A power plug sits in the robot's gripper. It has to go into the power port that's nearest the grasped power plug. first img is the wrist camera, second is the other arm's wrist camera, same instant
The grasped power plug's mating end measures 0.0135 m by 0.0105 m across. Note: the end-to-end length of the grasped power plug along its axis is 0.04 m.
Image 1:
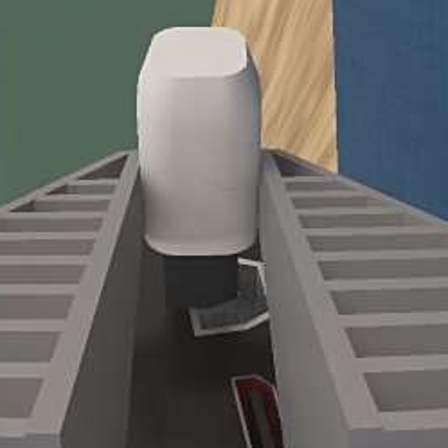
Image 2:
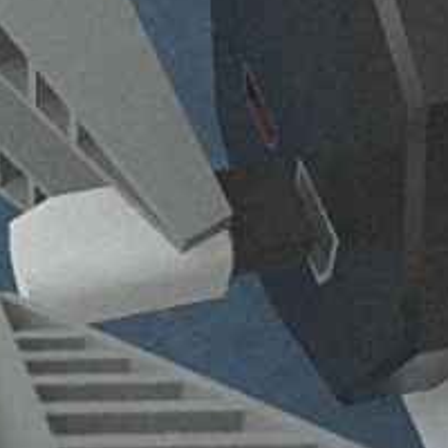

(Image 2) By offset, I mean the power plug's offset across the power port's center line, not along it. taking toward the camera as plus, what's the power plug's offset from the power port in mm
+3.6 mm
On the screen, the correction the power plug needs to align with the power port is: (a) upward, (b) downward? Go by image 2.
(b) downward
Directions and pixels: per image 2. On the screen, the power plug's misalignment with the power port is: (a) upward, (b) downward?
(a) upward
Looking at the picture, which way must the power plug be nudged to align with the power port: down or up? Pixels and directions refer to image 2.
Down
